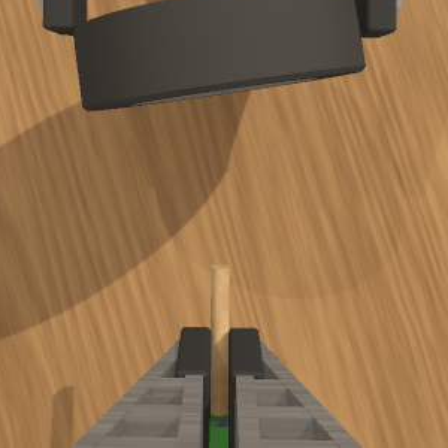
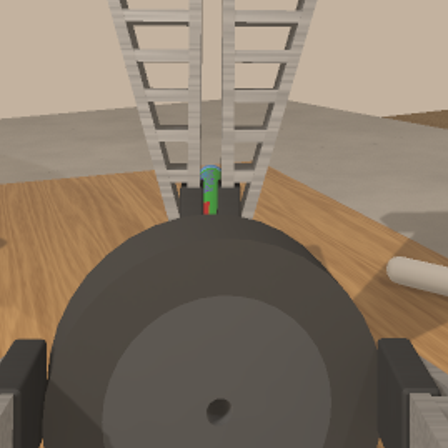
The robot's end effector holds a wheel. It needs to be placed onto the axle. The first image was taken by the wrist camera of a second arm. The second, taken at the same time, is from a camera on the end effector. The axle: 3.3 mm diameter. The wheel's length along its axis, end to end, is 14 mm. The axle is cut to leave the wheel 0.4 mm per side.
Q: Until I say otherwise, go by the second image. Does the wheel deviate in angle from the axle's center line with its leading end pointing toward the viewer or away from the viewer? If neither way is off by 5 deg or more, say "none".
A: none

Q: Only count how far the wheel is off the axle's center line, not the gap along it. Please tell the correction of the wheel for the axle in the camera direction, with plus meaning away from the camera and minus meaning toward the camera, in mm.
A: -0.9 mm

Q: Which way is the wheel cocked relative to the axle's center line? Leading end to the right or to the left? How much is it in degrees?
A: 9 deg left

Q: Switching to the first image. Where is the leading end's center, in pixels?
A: [224, 91]

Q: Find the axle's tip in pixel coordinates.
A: [220, 266]

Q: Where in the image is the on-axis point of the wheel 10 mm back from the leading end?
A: [216, 37]

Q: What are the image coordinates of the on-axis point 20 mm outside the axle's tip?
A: [221, 151]

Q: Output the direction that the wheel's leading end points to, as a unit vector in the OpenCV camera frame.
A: [0.14, 0.98, -0.10]

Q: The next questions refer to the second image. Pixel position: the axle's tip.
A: [209, 292]

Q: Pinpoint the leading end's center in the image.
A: [205, 367]

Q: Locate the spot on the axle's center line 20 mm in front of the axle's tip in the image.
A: [208, 334]

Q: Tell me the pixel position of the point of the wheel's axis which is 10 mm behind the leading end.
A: [215, 397]

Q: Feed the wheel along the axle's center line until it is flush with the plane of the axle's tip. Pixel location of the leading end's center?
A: [207, 296]

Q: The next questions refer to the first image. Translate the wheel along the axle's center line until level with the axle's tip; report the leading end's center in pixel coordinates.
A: [223, 265]
